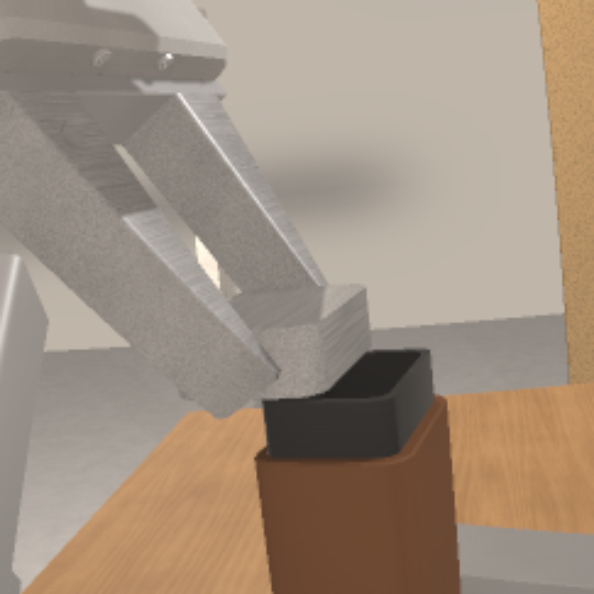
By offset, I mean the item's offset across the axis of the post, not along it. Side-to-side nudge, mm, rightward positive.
16 mm

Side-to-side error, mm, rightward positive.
-16 mm

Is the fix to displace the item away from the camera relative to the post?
No
